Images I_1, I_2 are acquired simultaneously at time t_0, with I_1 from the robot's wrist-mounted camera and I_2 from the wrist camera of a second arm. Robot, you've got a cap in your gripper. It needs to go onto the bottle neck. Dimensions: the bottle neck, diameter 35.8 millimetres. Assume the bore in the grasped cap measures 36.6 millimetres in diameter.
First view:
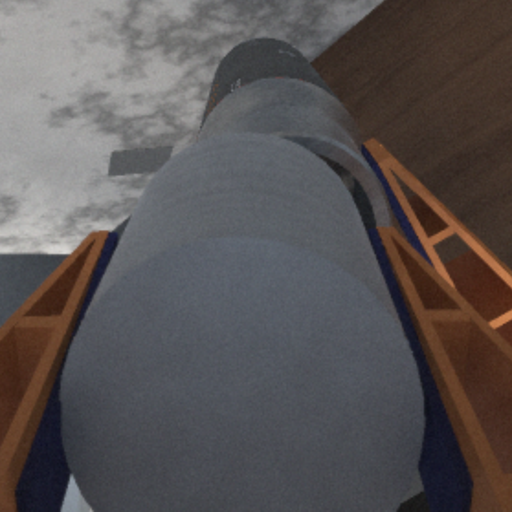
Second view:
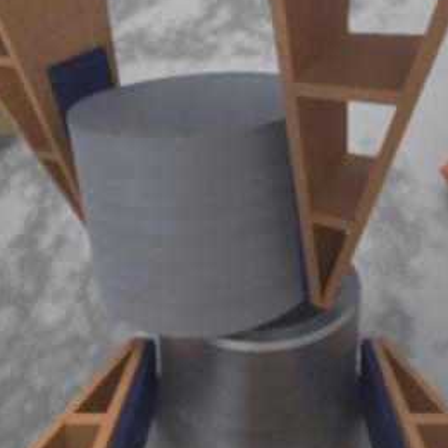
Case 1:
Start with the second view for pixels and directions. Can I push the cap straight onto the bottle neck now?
No. Swing the cap's back end 3.6 degrees right and 2.1 degrees farther from the camera, pivoting on its leading end. Shift the cap 8 mm right and 3 mm closer to the camera. Then slide it straight on.
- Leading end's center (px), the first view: [246, 246]
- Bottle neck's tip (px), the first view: [294, 233]
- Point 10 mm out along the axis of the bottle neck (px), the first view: [301, 268]
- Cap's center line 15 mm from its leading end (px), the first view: [243, 313]
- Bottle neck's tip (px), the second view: [258, 271]
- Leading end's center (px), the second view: [214, 254]
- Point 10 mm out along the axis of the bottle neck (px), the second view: [258, 219]
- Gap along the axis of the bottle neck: 2 mm
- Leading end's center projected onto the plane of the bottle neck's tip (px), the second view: [214, 262]
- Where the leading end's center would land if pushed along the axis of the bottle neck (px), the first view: [246, 241]
